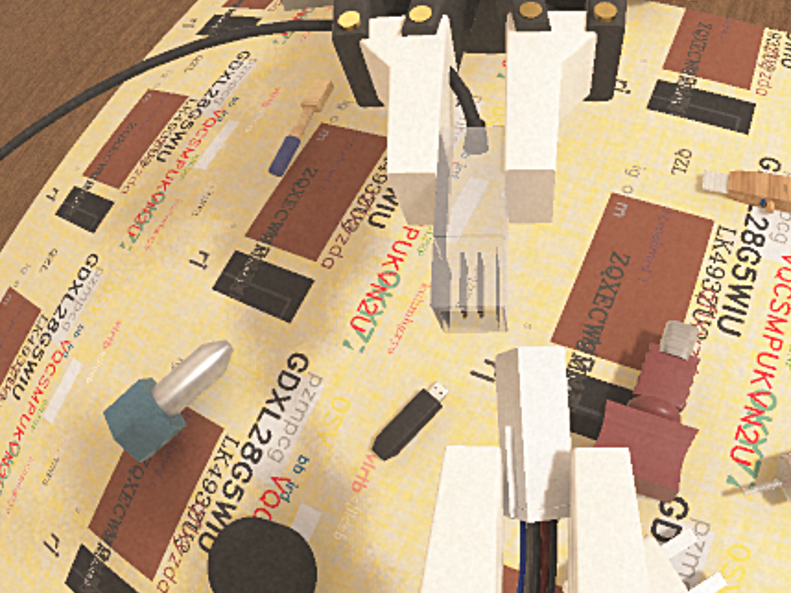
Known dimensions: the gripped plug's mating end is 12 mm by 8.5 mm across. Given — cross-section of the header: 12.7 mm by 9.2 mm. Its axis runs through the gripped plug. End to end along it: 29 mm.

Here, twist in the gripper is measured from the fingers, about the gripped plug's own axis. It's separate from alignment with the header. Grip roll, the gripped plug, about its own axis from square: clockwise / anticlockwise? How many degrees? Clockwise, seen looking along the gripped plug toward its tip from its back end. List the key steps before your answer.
Across its tip, its midline runs from (505, 350) to (550, 350)
Square in the fingers, that would run from (504, 352) to (552, 349)
So it's rolled about 23° clockwise
Final answer: 23° clockwise
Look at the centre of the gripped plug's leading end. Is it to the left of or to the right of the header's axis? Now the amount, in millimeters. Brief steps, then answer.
Tip at (528, 350), header at (471, 321)
Gap along the axis ≈ 4.4 mm
Pushed straight in, it lands at (528, 326)
Its miss has a component of 56.7 px to the right
Scale that way ≈ 5.67 px/mm
Offset = 56.7 / 5.67 = 10.0 mm
Final answer: 10.0 mm right
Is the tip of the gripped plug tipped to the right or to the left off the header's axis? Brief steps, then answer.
Tip at (528, 350)
20 mm back along its center line: (534, 463)
If it were straight, that would be at (529, 463)
The difference has a component of 5.5 px to the right
At about 5.81 px/mm, that's 5.5 / 5.81 = 0.9 mm
Its back end leans asin(0.9 / 20) = 3° that way, so its tip points to the left
Final answer: Left
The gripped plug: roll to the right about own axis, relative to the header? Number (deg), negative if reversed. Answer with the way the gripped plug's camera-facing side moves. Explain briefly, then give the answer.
Across its tip, its midline runs from (505, 350) to (550, 350)
Matched to the header, that would run from (504, 352) to (552, 349)
So it's rolled about 22° to the right
Final answer: 22
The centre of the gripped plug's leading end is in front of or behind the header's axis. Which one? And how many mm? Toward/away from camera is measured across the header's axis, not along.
3.0 mm behind
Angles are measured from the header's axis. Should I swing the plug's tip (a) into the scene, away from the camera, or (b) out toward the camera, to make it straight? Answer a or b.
a
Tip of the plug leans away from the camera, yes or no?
No
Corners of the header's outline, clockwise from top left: (439, 311), (495, 310), (499, 331), (449, 331)
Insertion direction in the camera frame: [-0.02, -0.94, 0.35]
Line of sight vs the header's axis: 74°
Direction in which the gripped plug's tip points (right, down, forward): [-0.06, -0.97, 0.23]
